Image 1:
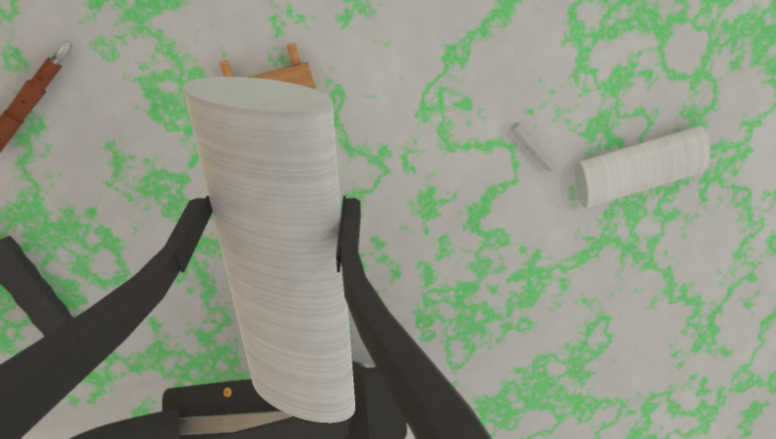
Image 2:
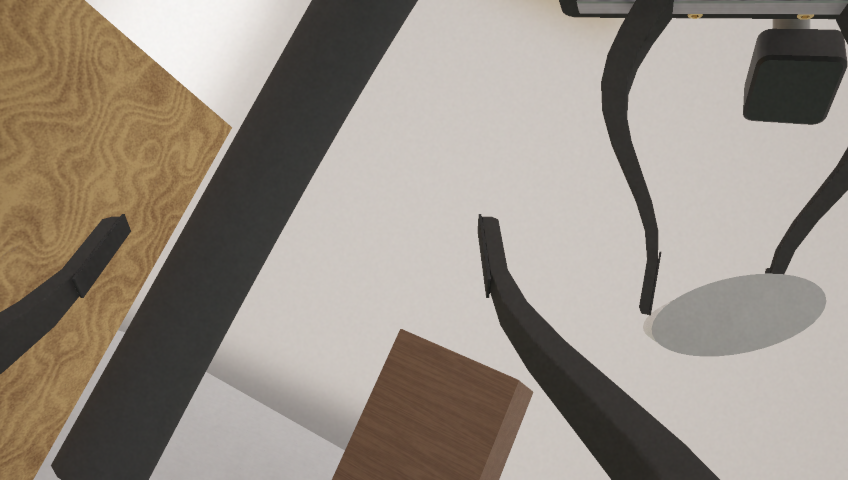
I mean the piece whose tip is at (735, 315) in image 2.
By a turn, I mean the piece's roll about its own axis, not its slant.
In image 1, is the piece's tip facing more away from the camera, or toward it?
away
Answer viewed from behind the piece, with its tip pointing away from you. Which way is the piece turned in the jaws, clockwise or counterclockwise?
clockwise
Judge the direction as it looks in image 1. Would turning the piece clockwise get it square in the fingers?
no
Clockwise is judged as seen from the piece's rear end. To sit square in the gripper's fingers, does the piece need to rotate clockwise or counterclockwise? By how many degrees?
counterclockwise, 26 degrees
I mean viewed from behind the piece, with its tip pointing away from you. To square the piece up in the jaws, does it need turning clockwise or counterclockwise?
counterclockwise
